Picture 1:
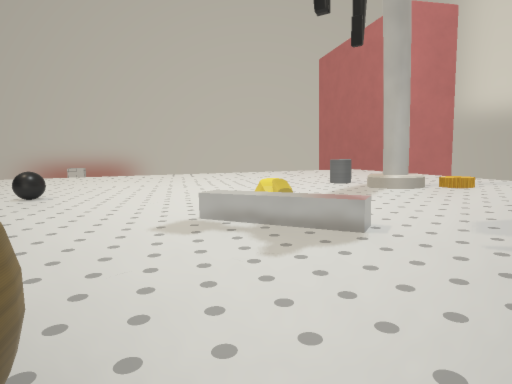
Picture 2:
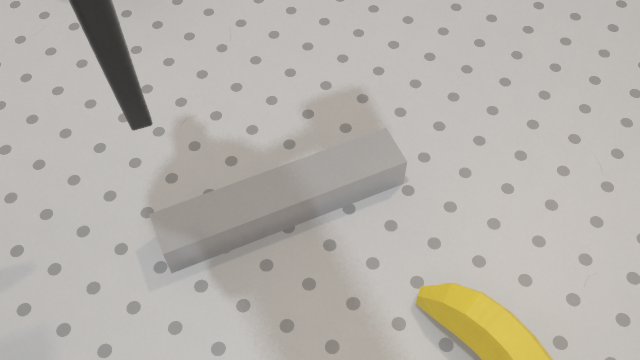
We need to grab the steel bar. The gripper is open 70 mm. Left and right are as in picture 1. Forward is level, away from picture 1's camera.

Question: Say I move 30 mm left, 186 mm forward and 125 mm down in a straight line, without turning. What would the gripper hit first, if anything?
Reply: The banana
